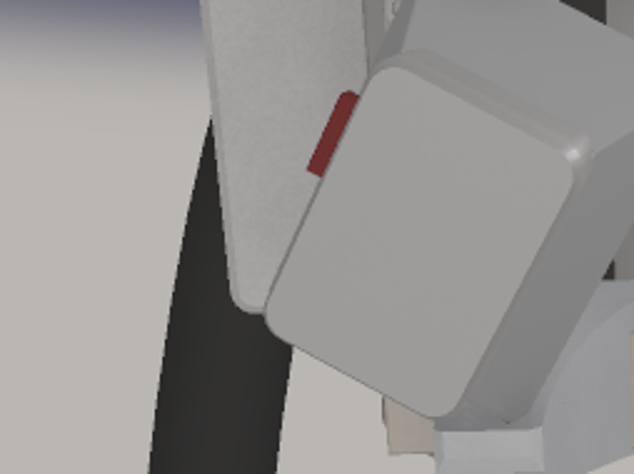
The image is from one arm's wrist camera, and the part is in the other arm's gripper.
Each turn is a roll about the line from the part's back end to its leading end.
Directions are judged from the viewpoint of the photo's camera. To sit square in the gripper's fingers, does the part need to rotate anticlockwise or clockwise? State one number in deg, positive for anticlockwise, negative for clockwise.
30

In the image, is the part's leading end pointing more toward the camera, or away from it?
toward
